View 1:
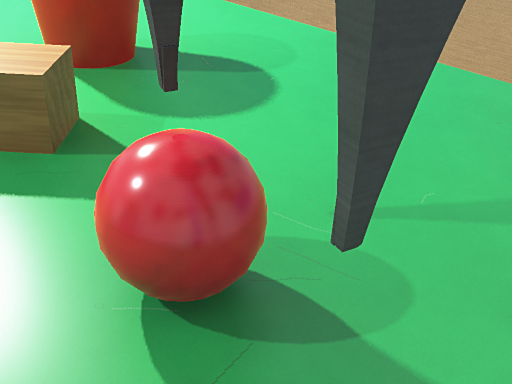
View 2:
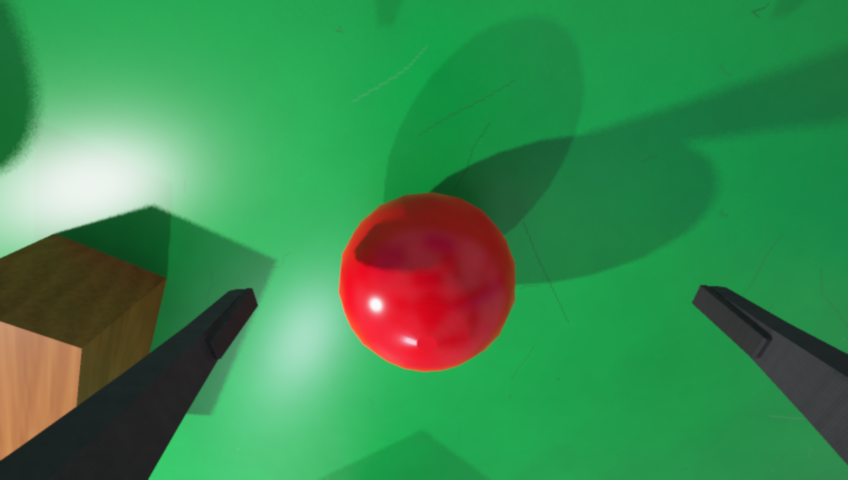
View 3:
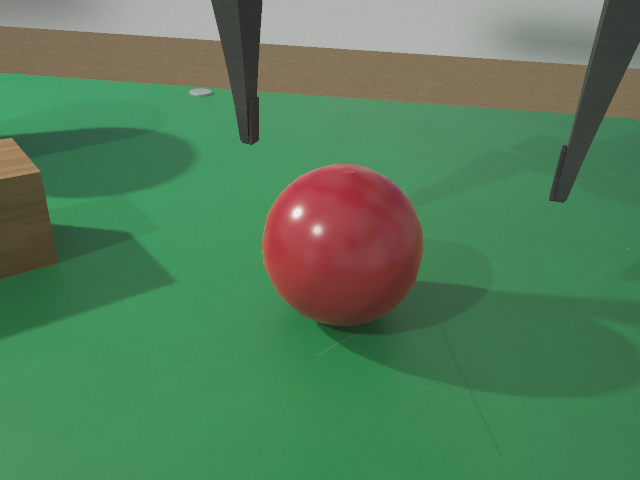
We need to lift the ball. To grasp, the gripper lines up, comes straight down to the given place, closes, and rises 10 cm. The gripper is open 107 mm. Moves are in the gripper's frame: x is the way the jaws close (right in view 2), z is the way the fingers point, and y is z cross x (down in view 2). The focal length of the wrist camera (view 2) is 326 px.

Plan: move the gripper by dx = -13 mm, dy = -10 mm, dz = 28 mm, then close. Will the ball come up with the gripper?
No.

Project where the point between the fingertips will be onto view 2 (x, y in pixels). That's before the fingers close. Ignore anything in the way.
[420, 211]

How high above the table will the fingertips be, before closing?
28 mm

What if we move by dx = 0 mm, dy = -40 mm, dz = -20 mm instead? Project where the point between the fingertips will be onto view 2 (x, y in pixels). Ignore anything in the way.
[504, 151]

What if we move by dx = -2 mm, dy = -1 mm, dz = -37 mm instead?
[485, 448]
